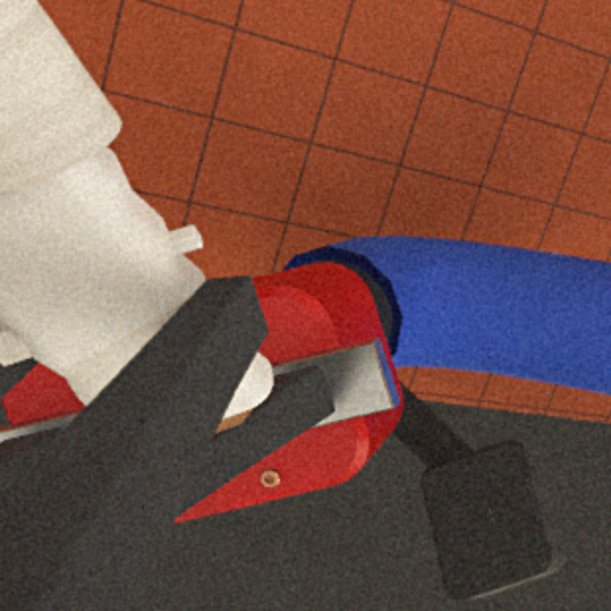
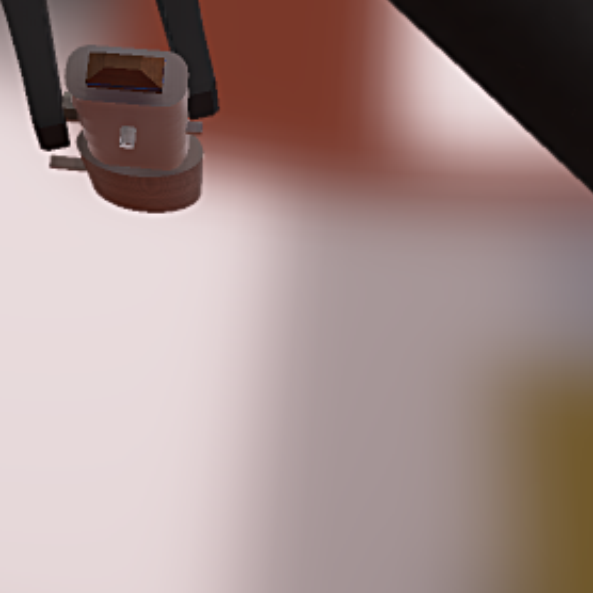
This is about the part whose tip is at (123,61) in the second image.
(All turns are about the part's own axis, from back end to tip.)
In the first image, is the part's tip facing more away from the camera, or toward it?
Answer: Away

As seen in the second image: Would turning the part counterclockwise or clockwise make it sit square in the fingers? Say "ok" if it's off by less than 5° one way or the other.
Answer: Counterclockwise

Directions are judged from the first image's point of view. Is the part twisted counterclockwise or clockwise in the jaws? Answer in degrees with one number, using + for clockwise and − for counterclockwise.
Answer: -18.3
